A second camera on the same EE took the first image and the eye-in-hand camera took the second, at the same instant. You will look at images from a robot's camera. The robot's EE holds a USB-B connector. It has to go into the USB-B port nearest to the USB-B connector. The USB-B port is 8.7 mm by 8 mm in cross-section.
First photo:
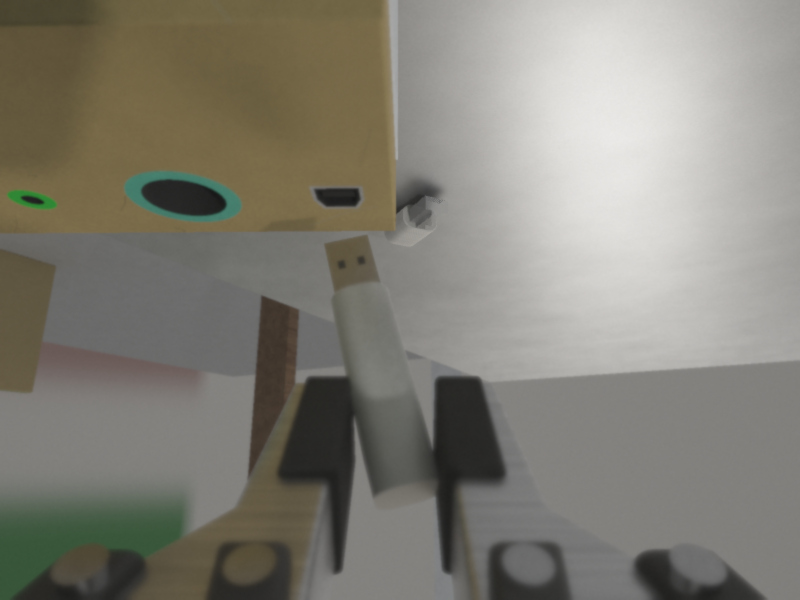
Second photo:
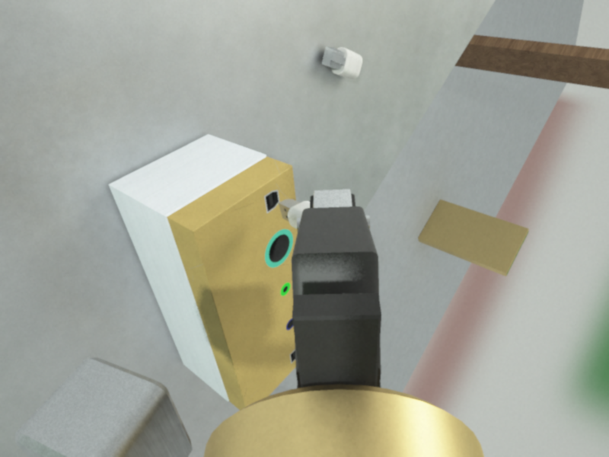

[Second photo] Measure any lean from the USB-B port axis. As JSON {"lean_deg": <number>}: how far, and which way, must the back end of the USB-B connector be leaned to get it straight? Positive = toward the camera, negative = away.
{"lean_deg": -21}
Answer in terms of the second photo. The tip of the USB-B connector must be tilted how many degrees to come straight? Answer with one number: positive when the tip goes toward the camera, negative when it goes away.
+21°
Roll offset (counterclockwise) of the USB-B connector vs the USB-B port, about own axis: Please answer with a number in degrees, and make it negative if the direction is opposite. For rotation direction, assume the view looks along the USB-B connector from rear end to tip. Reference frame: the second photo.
-1
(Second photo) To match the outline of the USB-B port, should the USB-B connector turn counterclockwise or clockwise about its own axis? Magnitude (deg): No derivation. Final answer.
1° counterclockwise
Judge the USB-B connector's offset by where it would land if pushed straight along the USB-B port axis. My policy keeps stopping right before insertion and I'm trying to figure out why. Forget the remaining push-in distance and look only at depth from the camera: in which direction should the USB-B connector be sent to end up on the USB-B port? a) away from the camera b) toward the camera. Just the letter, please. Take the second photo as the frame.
a
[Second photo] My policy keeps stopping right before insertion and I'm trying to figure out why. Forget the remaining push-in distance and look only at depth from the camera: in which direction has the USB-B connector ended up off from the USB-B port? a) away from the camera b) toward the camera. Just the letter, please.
b
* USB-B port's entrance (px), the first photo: [338, 197]
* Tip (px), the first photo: [347, 250]
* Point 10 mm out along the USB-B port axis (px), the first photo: [336, 244]
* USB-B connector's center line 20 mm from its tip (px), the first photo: [370, 341]
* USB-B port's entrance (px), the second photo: [272, 200]
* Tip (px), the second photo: [286, 207]
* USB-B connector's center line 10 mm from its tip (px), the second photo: [297, 212]
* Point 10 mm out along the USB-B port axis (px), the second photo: [287, 207]
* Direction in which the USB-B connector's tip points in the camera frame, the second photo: [-0.52, -0.27, 0.81]
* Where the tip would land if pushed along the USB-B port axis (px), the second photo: [267, 199]
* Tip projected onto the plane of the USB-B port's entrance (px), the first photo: [349, 190]
